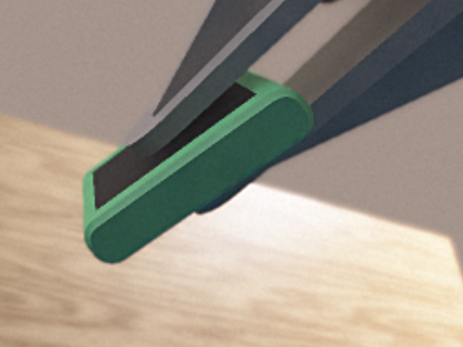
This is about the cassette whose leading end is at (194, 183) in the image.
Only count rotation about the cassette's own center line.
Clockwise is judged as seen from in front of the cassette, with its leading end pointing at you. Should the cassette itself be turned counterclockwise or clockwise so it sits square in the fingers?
counterclockwise

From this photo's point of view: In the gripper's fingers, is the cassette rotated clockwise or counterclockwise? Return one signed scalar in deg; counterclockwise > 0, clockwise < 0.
-7
